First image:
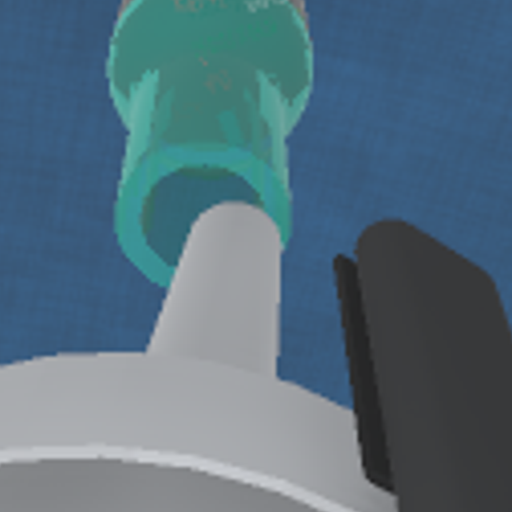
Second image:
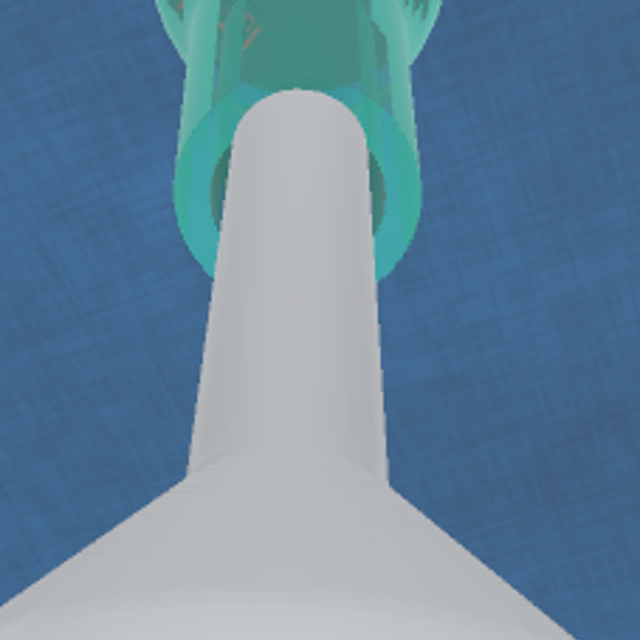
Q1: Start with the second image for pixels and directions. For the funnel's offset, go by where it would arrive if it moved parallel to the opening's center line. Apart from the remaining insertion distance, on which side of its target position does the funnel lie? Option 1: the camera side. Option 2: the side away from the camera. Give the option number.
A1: 1
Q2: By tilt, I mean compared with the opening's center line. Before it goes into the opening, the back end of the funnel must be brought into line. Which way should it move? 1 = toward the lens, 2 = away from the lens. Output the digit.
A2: 1
